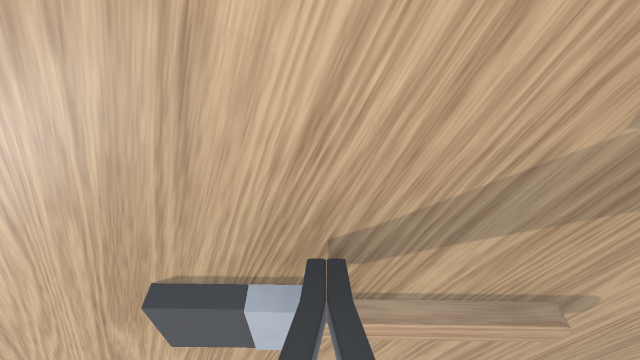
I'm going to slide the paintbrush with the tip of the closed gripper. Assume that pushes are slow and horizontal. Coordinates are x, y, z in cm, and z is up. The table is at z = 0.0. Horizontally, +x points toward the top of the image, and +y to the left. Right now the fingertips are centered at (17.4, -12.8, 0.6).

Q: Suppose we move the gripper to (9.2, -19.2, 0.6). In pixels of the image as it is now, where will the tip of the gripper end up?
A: (438, 349)

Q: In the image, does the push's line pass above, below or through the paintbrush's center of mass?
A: Above it

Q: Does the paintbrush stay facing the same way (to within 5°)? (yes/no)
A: no

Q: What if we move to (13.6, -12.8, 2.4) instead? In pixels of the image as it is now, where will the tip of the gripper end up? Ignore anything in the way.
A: (325, 352)

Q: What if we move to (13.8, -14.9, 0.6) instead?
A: (370, 312)

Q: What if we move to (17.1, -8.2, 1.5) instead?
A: (207, 293)
